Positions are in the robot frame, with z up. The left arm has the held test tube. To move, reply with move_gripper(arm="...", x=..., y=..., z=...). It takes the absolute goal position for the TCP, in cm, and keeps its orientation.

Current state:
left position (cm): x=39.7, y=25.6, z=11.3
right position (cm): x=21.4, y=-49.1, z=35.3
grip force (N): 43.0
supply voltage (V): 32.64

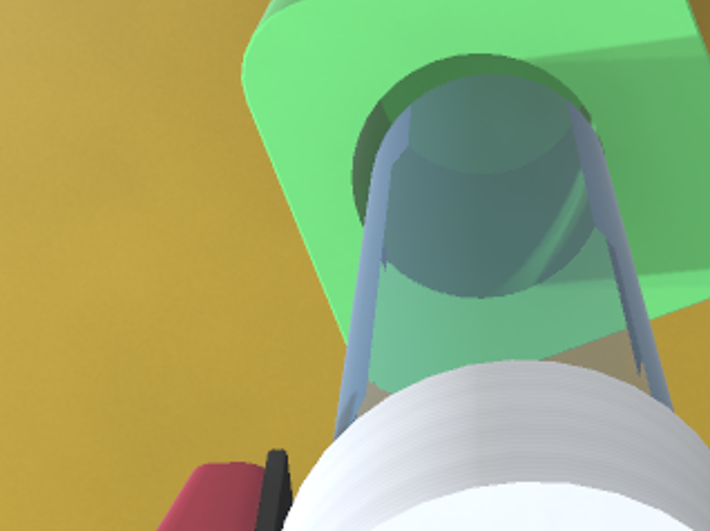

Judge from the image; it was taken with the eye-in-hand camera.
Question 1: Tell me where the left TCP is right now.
x=39.7, y=25.6, z=11.3
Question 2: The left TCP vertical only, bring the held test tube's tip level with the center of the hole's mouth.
move_gripper(arm="left", x=39.7, y=25.6, z=11.1)
